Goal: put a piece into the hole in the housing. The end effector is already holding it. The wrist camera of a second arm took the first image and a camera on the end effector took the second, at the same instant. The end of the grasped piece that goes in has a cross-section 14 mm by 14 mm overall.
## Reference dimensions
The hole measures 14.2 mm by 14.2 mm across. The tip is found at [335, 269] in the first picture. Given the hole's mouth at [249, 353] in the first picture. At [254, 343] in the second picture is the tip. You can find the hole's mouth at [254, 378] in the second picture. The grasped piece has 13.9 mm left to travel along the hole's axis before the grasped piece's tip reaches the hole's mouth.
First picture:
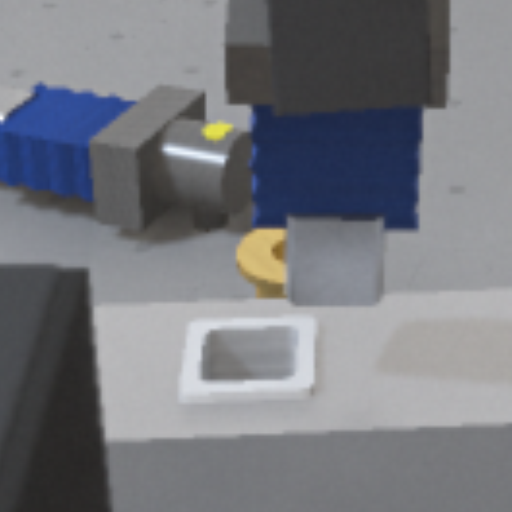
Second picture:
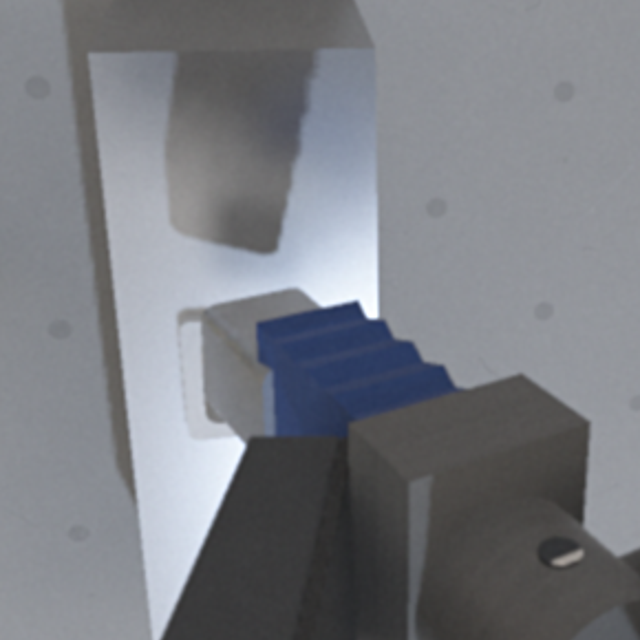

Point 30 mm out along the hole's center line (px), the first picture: [238, 173]
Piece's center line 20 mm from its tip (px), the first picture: [336, 180]
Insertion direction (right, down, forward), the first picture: [0.01, 0.94, 0.34]
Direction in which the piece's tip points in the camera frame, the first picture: [-0.05, 0.75, 0.66]
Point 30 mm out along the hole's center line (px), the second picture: [257, 508]
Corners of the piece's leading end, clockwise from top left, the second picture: [200, 307], [300, 285], [303, 377], [206, 403]
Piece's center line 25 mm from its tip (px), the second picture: [342, 431]
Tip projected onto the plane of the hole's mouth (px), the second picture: [252, 294]
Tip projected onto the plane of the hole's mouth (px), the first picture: [338, 351]
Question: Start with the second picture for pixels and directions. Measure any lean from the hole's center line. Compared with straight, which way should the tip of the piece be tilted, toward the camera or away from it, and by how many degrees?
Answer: Toward the camera, 3°
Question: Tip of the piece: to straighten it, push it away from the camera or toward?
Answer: Toward
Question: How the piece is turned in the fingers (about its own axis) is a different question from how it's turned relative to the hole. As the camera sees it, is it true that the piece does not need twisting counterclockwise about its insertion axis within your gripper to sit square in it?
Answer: No
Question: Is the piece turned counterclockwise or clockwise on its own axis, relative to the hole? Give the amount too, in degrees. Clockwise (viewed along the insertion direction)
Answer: 1° clockwise
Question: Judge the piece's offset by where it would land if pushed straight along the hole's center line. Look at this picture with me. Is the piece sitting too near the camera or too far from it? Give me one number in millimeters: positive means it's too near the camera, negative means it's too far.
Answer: +13.3 mm
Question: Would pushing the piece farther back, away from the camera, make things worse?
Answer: No
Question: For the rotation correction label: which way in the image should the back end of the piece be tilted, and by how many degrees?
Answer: Left, 22°
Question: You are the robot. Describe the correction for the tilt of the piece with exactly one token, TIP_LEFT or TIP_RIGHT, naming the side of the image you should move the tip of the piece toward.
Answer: TIP_RIGHT
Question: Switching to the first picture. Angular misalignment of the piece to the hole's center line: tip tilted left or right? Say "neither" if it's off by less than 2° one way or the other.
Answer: neither
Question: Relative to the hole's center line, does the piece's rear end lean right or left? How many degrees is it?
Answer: 1° right
